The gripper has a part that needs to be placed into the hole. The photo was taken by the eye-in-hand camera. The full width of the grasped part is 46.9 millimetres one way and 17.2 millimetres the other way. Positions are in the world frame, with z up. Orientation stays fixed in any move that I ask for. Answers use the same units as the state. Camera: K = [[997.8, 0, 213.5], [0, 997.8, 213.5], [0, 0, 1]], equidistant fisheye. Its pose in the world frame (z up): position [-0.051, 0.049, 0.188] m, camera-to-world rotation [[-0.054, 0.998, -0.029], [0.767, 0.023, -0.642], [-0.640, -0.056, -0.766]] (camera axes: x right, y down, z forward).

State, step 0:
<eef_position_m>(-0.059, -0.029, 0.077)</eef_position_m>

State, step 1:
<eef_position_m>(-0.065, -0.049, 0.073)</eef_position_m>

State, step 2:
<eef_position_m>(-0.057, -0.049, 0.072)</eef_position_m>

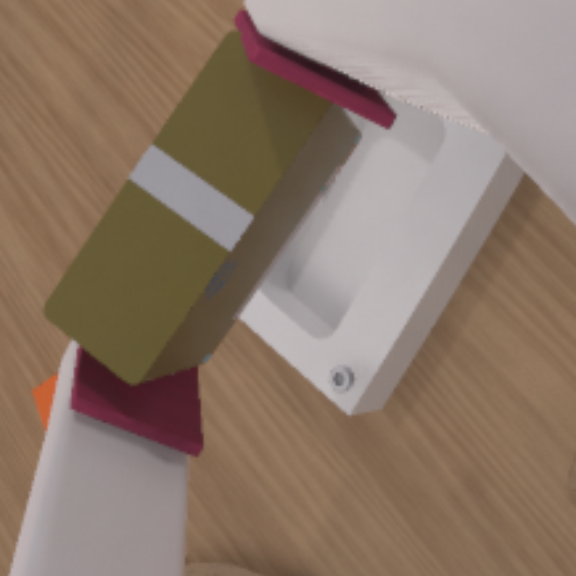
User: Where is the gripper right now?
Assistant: (-0.057, -0.049, 0.072)
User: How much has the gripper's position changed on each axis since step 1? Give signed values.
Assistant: (0.008, 0.000, -0.001)
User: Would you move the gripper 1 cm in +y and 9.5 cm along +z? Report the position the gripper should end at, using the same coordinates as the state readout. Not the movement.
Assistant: (-0.057, -0.039, 0.167)
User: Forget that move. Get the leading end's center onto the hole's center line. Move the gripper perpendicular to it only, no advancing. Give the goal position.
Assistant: (-0.062, -0.058, 0.072)
